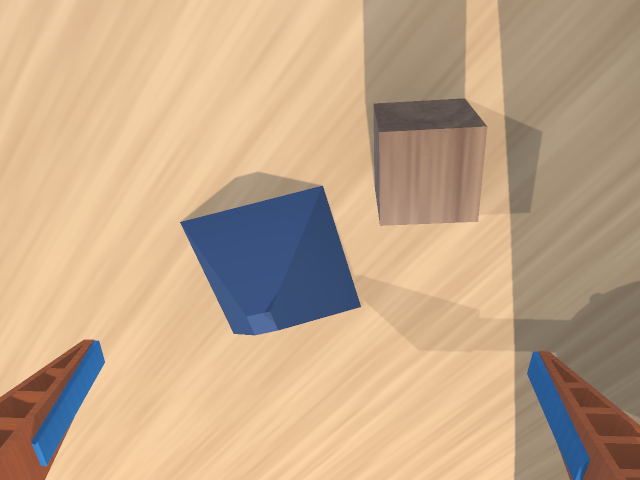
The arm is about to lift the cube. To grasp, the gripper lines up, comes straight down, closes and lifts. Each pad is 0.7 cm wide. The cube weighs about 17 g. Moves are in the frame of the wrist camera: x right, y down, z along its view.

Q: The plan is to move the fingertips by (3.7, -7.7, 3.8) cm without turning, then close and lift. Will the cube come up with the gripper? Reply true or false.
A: false

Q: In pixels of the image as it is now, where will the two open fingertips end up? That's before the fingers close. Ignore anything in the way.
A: (267, 85) and (598, 89)

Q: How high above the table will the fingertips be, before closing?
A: 0.7 cm
